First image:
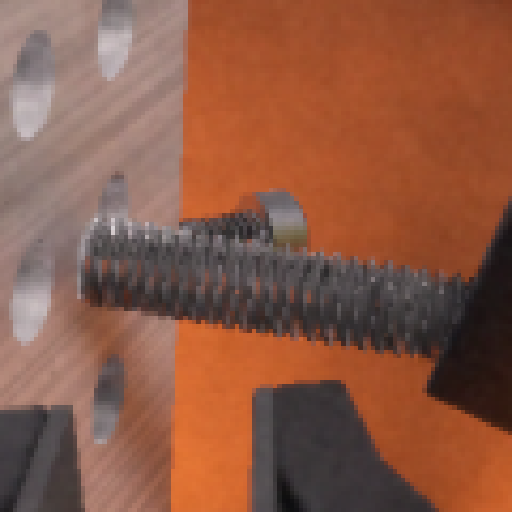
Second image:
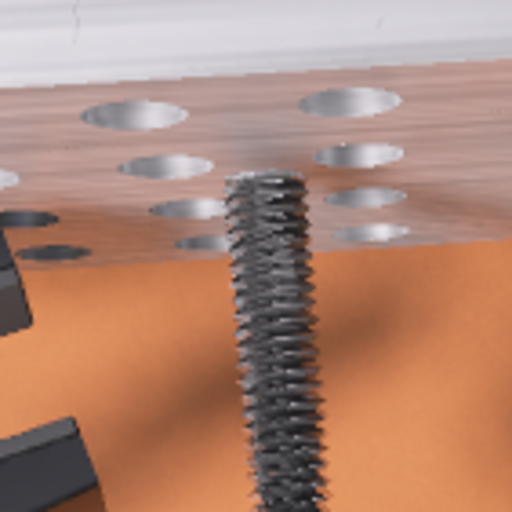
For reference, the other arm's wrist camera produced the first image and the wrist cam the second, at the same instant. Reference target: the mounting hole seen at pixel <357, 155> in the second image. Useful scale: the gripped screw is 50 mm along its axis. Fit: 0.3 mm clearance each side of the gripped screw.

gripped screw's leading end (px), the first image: x=91, y=259
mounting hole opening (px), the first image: x=112, y=220
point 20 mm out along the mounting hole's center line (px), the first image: x=329, y=256
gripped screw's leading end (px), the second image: x=264, y=178
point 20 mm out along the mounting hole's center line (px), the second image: x=373, y=372
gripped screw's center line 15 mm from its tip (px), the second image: x=277, y=341
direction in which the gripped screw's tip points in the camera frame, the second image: [-0.09, -0.99, 0.05]
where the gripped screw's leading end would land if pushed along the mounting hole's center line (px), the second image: x=263, y=162
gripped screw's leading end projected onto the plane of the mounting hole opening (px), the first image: x=74, y=256
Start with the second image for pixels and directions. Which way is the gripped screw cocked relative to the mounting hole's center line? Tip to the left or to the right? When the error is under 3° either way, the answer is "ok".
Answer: ok
